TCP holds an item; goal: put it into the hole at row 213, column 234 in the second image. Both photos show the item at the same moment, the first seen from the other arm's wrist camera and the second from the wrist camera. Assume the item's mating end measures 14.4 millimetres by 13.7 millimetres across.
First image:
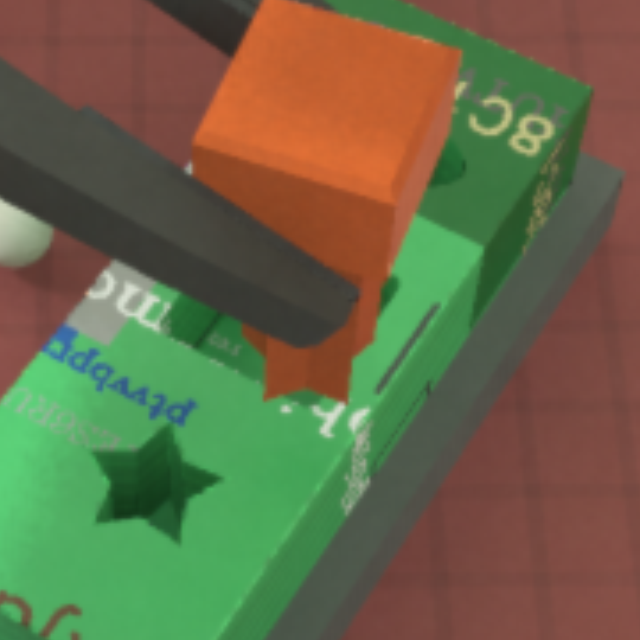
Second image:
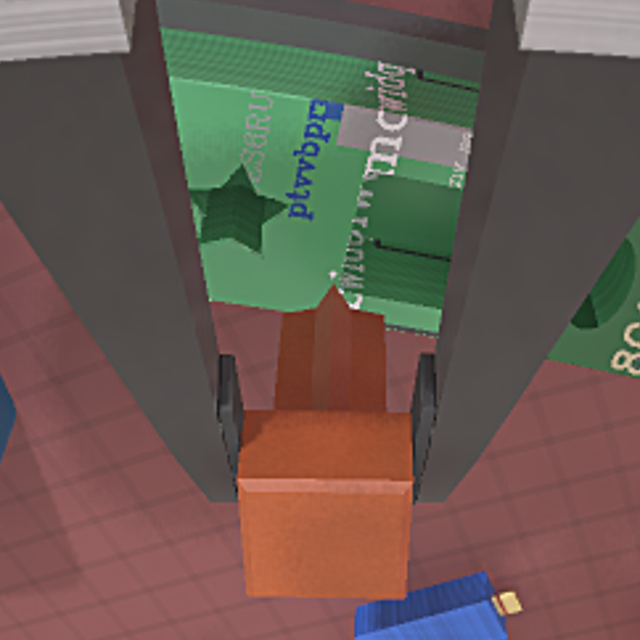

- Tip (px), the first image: (307, 355)
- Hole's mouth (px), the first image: (150, 480)
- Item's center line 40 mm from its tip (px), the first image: (327, 115)
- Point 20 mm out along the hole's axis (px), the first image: (148, 382)
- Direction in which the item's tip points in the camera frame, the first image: [0.00, 0.53, 0.85]
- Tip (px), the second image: (333, 327)
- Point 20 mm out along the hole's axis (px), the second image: (220, 287)
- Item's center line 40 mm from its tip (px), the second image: (326, 524)
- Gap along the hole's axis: 11 mm
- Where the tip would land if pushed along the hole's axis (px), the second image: (335, 284)
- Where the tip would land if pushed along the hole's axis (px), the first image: (302, 411)
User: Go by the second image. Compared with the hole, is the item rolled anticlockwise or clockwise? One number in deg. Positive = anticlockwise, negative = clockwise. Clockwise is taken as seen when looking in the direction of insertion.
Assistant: 10.8
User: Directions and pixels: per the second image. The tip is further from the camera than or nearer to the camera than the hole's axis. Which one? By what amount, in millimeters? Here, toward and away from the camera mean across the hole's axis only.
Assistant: Further, 11 mm
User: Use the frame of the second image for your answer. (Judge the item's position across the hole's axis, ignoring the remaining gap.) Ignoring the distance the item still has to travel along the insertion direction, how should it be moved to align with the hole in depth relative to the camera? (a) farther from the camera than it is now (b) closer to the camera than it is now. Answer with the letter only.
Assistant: b
